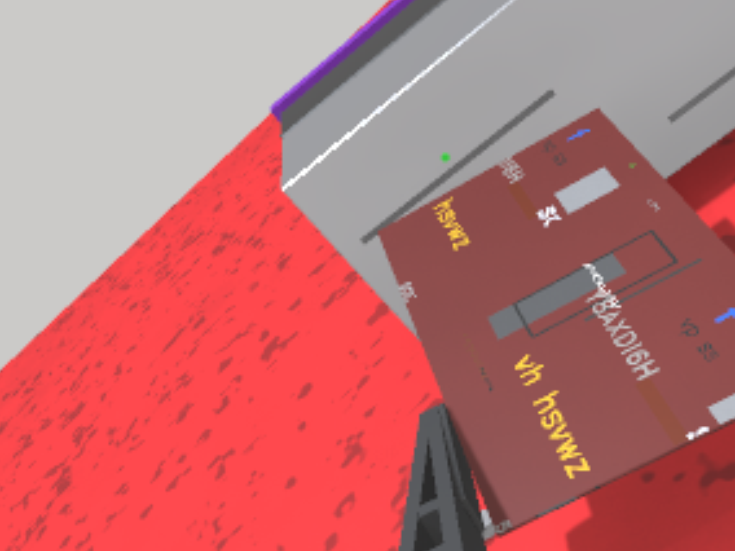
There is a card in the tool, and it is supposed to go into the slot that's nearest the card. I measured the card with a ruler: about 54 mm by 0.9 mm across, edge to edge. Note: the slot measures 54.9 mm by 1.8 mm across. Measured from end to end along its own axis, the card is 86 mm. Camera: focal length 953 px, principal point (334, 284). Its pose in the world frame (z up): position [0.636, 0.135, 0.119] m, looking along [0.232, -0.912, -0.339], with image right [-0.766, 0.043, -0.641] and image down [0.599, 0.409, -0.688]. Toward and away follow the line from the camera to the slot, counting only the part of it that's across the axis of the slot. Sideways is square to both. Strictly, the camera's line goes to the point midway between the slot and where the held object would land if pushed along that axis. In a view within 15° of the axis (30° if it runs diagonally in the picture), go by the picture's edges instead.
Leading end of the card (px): (485, 171)
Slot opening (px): (454, 169)
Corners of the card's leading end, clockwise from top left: (382, 228), (591, 110), (593, 113), (384, 230)
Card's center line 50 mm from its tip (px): (571, 308)
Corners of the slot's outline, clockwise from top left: (361, 238), (549, 90), (553, 96), (366, 243)
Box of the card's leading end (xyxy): [382, 110, 593, 230]
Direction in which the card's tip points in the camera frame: [-0.17, -0.57, 0.80]
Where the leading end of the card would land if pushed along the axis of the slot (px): (477, 158)
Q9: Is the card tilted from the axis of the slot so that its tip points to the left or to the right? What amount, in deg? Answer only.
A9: Left, 1°
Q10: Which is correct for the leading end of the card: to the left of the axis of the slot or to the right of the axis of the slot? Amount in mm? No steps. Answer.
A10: Right, 5.6 mm
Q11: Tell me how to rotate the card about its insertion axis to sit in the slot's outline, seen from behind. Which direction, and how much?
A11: Counterclockwise, 10 degrees
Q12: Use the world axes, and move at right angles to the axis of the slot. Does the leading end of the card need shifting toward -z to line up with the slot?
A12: No
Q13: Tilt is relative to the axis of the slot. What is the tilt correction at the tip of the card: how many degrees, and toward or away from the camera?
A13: 14° away from the camera
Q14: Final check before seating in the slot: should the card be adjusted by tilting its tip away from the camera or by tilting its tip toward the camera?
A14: It should be adjusted by tilting its tip 14° away from the camera.
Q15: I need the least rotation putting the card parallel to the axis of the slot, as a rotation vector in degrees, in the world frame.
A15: [14, 0, 1]
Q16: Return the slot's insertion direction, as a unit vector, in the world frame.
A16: [0.00, -1.00, 0.00]
